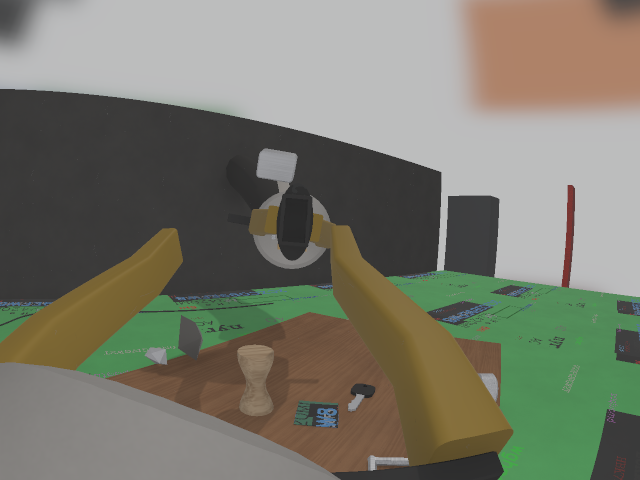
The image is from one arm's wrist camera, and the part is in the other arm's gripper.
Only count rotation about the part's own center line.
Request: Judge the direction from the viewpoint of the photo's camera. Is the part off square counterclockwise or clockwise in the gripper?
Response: counterclockwise
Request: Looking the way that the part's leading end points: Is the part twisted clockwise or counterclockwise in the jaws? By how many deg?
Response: clockwise, 5.6 degrees
